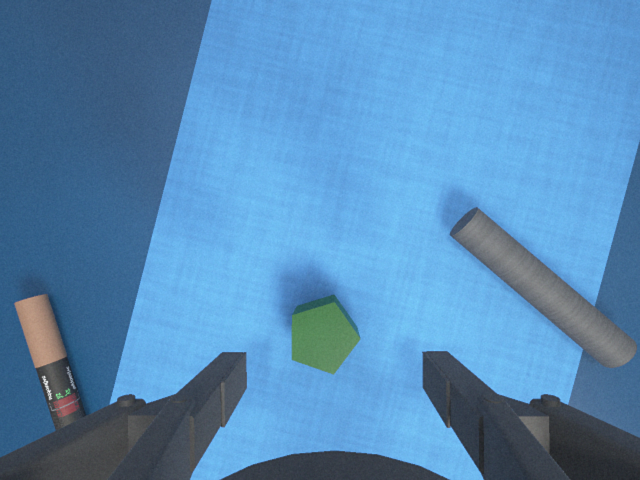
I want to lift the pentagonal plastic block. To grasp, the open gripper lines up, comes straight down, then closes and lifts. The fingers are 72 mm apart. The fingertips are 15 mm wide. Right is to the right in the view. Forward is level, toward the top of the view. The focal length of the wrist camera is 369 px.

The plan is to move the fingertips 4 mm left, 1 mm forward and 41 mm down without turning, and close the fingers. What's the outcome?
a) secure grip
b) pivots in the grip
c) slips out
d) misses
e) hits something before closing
d
